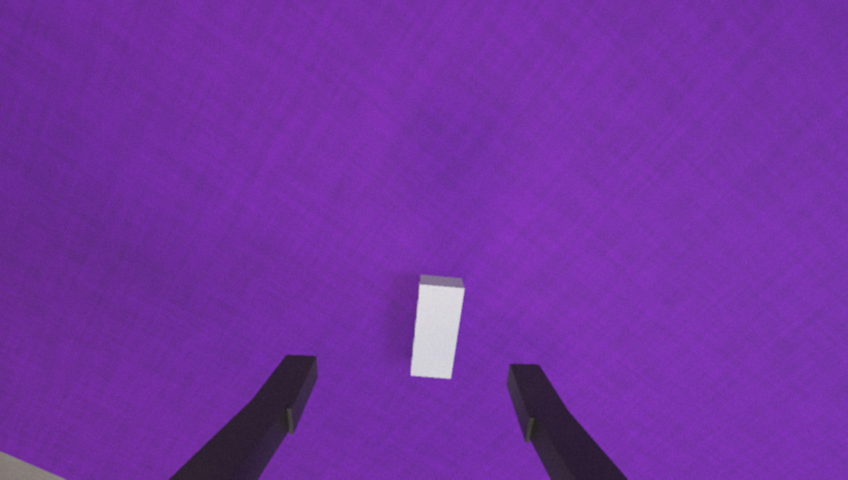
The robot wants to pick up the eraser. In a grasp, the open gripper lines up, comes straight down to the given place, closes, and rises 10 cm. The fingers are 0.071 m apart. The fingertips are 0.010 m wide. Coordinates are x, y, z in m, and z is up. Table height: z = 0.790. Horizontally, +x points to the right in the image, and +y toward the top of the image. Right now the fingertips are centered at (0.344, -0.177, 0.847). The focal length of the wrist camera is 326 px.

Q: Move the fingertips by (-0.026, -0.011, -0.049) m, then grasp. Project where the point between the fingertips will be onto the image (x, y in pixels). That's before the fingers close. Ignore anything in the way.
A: (366, 323)

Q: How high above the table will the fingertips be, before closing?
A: 0.008 m

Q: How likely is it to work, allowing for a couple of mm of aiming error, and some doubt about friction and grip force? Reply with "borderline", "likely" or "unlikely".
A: unlikely

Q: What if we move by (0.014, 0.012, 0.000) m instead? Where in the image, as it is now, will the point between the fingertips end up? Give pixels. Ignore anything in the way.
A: (452, 342)

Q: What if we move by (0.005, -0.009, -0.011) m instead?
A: (425, 370)

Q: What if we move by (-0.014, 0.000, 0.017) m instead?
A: (369, 406)

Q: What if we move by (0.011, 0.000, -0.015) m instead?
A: (439, 344)
